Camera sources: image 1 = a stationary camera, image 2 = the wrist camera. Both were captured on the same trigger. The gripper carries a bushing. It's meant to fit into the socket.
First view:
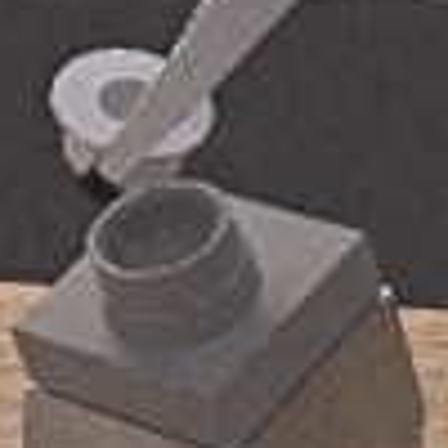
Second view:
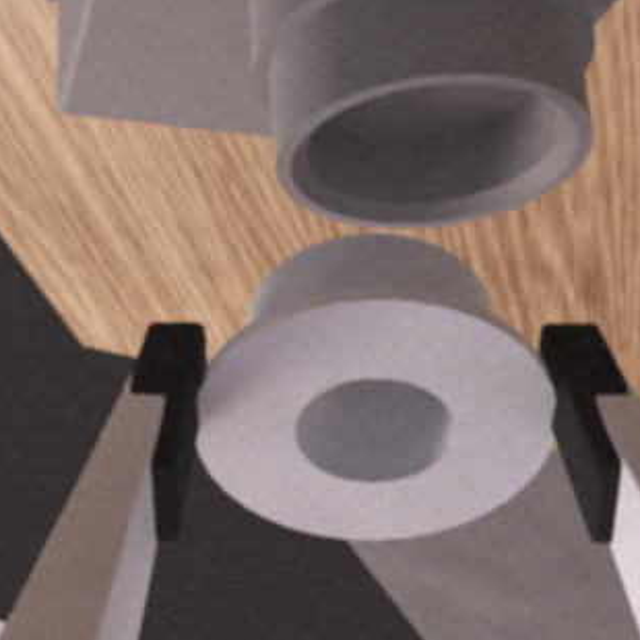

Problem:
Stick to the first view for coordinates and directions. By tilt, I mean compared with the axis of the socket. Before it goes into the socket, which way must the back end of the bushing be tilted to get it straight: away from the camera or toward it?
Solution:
The back end must be tilted 11.1° away from the camera.
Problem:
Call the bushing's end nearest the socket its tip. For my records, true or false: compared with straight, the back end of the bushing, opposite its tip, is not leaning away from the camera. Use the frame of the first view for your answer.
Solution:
True
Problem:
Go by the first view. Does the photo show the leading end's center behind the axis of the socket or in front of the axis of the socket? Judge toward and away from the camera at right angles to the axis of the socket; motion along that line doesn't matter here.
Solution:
behind
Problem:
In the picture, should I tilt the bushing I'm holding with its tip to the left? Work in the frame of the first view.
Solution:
No
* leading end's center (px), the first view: (122, 151)
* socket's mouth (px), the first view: (158, 227)
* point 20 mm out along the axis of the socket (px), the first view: (137, 168)
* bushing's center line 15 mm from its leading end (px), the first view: (131, 107)
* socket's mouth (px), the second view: (433, 161)
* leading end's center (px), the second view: (370, 328)
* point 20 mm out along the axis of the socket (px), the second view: (449, 313)
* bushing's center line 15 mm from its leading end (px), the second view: (374, 419)
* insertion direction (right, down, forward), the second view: [-0.06, -0.95, 0.31]
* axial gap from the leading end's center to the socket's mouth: 18.4 mm
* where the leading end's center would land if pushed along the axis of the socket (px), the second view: (359, 195)
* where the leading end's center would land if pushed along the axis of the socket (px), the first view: (142, 205)
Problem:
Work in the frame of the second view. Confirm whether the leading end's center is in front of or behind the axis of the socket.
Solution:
behind
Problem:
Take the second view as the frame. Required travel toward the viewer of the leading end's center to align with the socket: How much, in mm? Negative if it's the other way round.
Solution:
7.2
